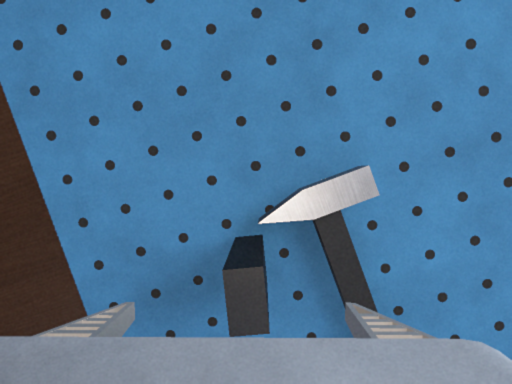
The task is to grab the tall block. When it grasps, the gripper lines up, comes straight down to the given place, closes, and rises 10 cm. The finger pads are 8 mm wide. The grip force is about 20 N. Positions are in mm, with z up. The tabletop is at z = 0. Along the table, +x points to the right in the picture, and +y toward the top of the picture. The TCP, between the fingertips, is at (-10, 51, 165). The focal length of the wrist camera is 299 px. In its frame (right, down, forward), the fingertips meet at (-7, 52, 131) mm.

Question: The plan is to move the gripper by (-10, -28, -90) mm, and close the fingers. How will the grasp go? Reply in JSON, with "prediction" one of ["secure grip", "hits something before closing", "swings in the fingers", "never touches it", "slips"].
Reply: {"prediction": "secure grip"}
